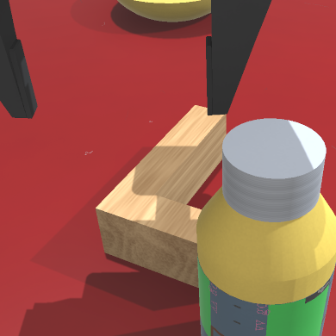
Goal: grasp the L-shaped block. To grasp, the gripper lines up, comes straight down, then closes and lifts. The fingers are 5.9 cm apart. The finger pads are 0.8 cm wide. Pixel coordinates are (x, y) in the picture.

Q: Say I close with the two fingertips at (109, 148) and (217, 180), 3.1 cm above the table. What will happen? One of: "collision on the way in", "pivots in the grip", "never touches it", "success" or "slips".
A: never touches it
